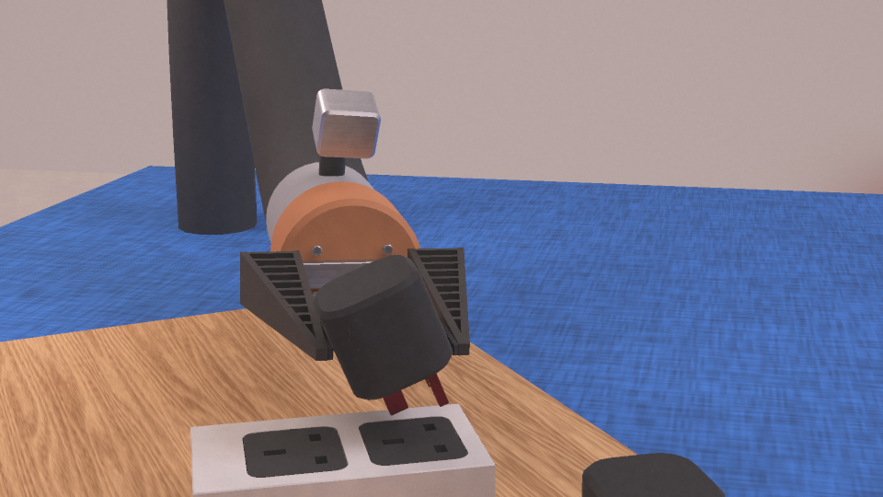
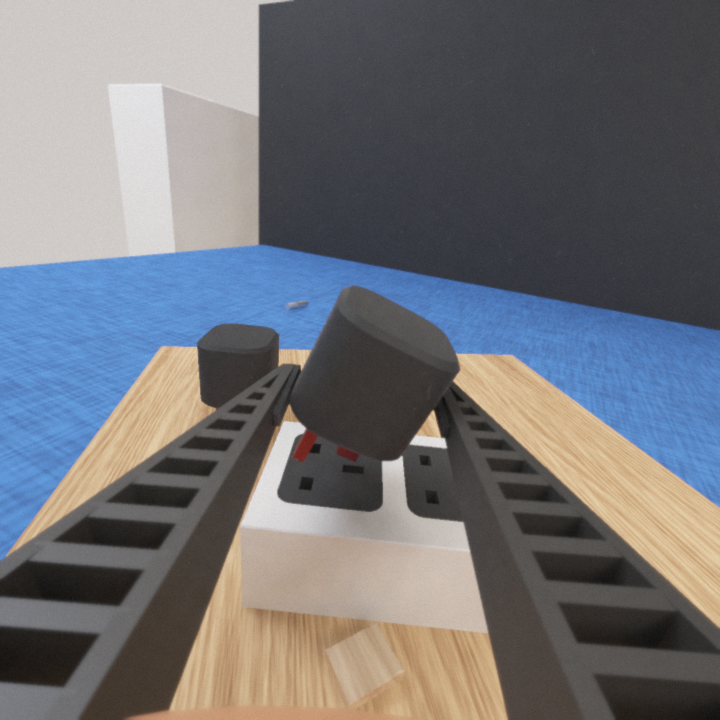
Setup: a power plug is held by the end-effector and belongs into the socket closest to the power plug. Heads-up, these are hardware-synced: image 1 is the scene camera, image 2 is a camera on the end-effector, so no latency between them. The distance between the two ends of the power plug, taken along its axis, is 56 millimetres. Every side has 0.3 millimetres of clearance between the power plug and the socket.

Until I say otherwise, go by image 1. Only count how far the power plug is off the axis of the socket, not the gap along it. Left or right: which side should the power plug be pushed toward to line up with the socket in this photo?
left
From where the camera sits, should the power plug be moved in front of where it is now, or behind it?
in front
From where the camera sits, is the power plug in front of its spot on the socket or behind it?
behind
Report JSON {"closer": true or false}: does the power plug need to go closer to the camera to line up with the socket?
{"closer": true}
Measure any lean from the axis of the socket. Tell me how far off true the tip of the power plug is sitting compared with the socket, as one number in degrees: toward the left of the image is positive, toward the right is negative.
-21.0°
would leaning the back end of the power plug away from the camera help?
yes
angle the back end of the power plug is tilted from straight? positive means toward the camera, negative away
+3.9°
